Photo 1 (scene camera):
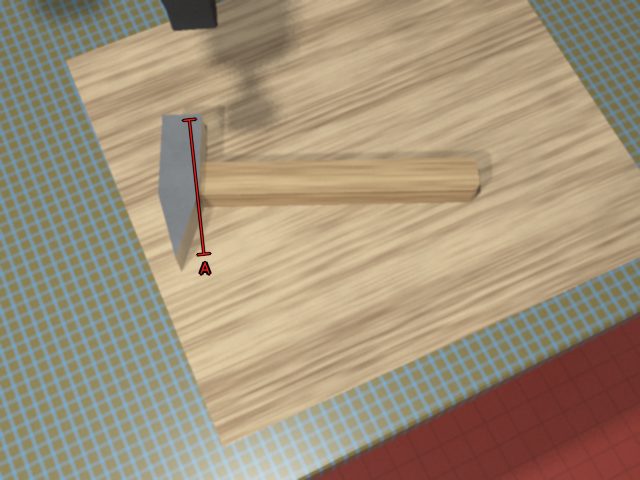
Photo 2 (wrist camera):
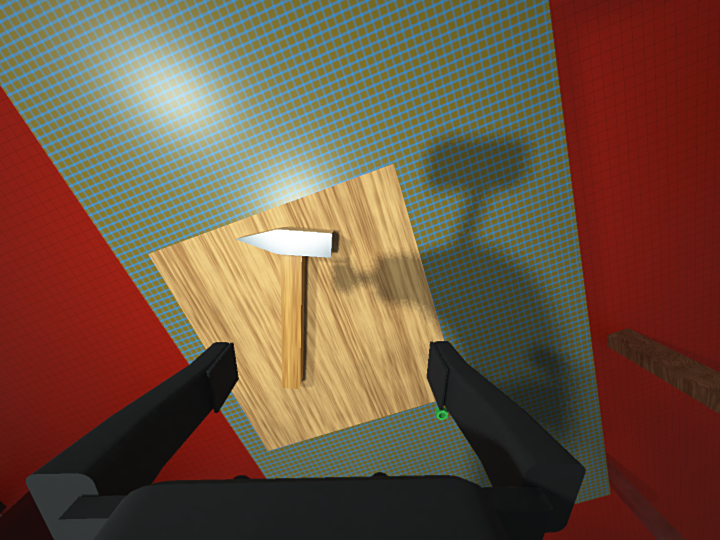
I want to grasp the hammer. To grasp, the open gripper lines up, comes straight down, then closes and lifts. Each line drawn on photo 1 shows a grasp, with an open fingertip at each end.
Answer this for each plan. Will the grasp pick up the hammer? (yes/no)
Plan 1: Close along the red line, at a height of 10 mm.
yes
